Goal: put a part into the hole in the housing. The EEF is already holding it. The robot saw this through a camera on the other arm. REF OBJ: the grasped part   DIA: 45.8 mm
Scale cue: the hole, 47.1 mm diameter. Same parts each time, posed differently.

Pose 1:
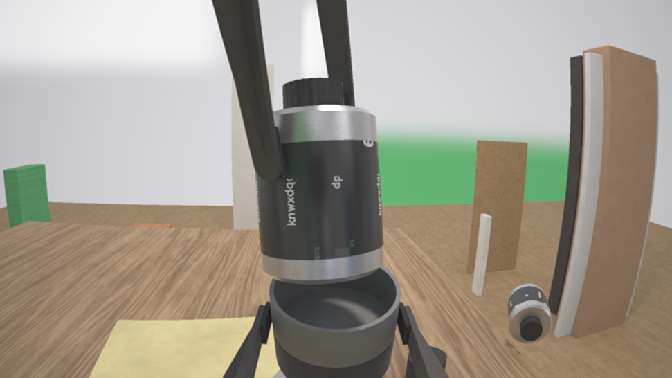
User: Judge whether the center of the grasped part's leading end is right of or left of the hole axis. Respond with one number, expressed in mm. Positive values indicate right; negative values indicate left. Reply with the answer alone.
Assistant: -4.5
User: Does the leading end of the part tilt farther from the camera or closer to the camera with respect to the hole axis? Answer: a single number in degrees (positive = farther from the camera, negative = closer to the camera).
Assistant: -19
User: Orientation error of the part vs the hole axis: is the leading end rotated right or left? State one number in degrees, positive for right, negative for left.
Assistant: 4
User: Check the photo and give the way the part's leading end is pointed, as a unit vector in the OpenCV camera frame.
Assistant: [0.06, 1.00, 0.01]
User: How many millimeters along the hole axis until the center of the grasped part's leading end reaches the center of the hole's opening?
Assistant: 7.4 mm

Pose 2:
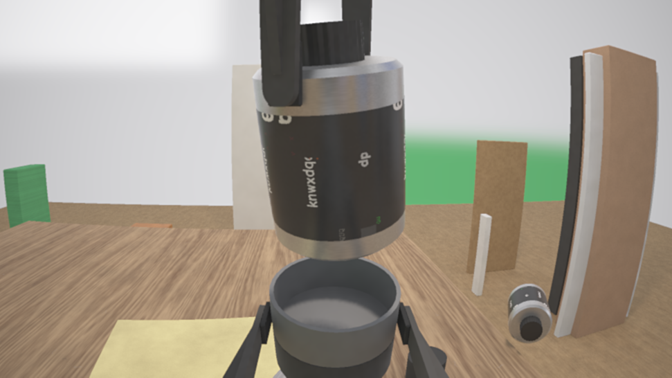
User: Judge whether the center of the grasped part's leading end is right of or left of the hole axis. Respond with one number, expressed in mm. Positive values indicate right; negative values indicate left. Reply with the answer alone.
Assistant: 1.3
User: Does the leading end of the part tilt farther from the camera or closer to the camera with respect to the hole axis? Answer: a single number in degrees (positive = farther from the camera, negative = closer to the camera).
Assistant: 3
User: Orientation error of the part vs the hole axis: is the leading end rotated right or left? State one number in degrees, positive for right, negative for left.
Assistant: 5
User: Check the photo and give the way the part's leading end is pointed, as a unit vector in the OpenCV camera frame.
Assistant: [0.07, 0.92, 0.39]
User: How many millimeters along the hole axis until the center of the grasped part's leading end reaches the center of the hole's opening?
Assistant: 25.4 mm

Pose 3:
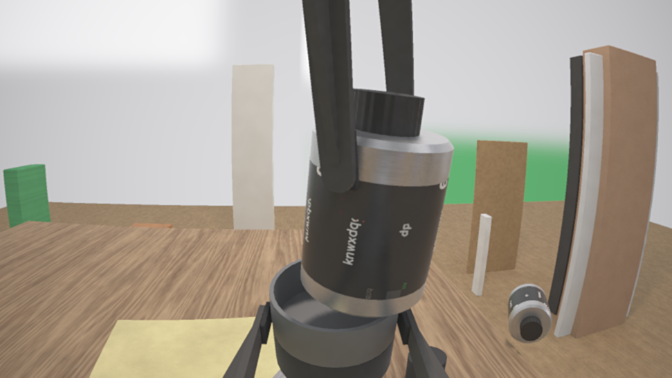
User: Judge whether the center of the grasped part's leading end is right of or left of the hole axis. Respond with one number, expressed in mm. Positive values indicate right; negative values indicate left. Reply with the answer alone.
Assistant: 10.0
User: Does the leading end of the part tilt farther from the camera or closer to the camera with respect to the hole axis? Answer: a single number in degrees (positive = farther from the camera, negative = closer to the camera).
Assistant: -4
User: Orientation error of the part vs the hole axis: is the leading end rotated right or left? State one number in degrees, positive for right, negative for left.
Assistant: -5
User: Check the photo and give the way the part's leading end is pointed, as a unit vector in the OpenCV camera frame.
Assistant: [-0.10, 0.95, 0.28]
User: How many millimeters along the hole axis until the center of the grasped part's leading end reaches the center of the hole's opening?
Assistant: 4.1 mm

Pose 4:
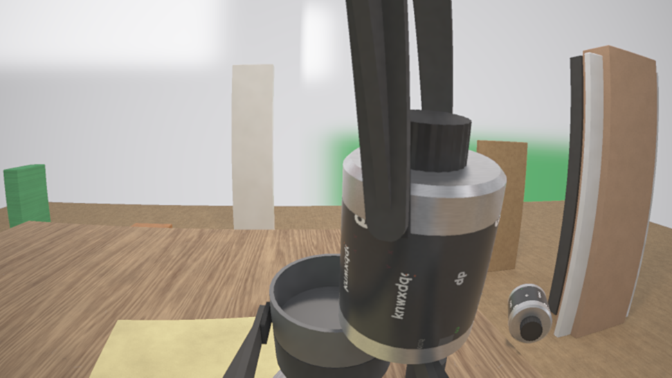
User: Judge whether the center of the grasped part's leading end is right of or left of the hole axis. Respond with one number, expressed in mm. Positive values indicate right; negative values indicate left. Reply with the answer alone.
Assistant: 26.2
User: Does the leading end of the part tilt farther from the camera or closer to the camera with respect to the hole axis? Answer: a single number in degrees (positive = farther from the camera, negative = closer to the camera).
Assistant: 0
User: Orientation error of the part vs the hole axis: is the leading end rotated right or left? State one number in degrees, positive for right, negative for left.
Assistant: 0
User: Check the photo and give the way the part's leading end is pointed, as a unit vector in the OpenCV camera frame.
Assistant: [-0.02, 0.94, 0.34]
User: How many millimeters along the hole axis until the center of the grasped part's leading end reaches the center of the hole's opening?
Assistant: 0.2 mm

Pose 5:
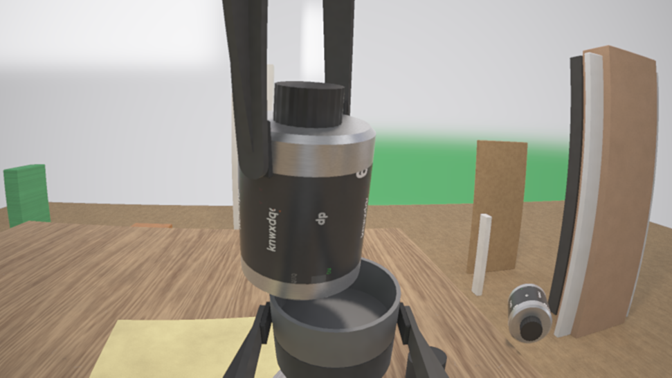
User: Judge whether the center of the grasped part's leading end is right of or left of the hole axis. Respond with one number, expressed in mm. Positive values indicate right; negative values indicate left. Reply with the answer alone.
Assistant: -13.4
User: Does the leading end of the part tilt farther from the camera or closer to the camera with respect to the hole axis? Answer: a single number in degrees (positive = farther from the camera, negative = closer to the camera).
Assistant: 1
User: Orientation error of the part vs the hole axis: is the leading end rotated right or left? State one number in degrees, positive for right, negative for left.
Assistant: -3
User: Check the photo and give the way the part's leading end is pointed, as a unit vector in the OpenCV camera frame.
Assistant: [-0.08, 0.94, 0.34]
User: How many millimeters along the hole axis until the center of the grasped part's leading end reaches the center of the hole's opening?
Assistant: 5.6 mm

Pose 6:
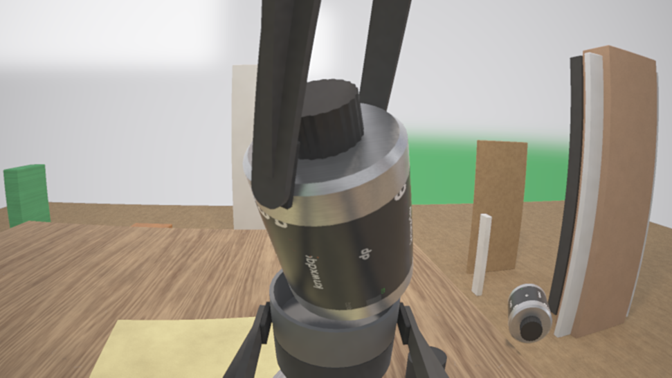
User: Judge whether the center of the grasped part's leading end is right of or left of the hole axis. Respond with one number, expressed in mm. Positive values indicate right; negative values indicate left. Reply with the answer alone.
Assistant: 5.6
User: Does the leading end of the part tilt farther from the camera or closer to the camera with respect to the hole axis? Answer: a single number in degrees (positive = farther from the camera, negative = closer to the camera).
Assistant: 17
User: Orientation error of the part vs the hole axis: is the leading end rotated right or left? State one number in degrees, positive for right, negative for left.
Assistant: 10
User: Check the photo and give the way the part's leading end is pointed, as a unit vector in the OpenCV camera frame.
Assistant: [0.16, 0.79, 0.59]
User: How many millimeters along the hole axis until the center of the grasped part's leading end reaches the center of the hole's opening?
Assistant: 8.8 mm

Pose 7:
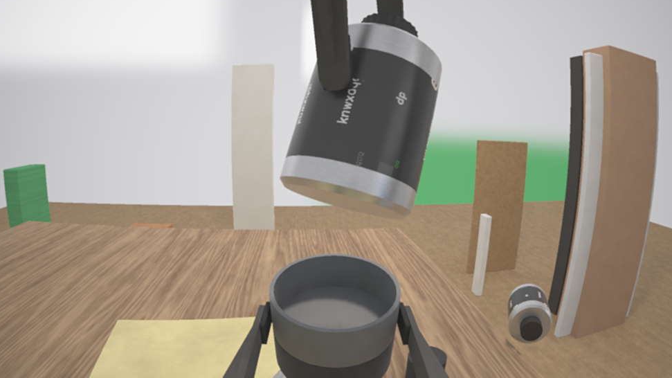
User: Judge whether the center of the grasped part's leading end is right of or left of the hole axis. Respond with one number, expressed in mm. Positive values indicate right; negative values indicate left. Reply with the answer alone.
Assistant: 2.2
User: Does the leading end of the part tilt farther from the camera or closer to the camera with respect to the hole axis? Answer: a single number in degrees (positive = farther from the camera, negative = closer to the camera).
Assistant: -29
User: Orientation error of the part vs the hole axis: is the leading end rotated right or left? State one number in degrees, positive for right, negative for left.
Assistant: -14
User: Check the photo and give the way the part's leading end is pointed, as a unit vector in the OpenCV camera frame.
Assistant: [-0.26, 0.95, -0.16]
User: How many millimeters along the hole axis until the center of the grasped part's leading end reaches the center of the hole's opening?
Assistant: 36.0 mm

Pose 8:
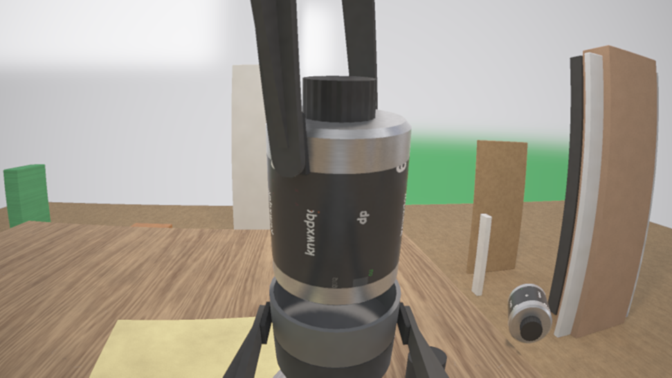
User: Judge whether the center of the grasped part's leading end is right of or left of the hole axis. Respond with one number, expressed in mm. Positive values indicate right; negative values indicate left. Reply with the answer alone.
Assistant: 0.0
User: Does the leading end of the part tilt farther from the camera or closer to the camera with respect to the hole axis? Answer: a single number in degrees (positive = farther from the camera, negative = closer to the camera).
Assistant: 0
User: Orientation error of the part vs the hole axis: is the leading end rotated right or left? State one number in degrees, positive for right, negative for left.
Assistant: 0
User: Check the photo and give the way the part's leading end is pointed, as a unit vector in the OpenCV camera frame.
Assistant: [-0.02, 0.94, 0.34]
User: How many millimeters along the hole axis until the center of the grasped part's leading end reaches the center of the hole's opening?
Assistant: 8.1 mm
